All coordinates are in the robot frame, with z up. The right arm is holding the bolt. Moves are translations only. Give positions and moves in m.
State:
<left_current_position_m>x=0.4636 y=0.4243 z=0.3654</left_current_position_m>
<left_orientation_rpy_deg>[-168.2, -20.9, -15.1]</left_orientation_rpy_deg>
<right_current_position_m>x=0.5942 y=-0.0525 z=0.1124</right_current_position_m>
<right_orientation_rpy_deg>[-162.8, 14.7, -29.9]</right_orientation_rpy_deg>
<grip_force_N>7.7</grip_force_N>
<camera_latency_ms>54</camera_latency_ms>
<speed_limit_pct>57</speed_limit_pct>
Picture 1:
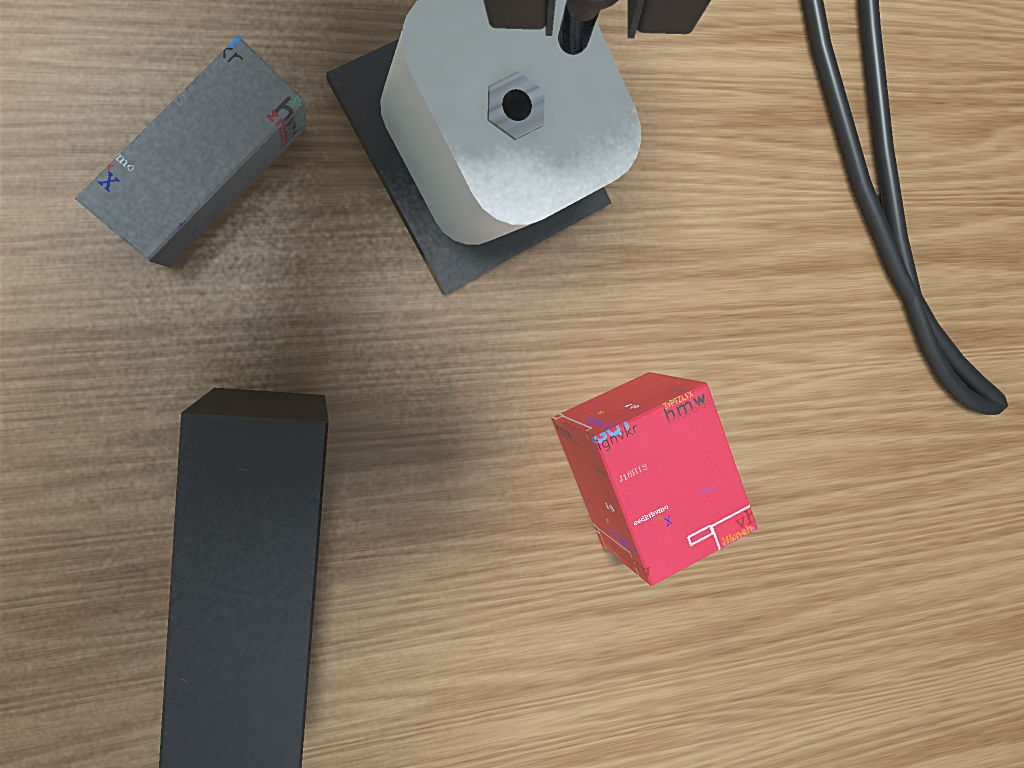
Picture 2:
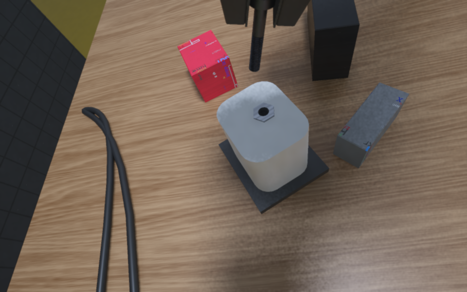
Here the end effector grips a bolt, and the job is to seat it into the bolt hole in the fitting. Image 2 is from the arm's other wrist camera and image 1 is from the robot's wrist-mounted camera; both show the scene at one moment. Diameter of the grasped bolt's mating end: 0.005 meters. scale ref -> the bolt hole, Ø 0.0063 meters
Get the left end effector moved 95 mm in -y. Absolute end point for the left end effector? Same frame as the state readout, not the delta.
x=0.4636 y=0.3293 z=0.3654
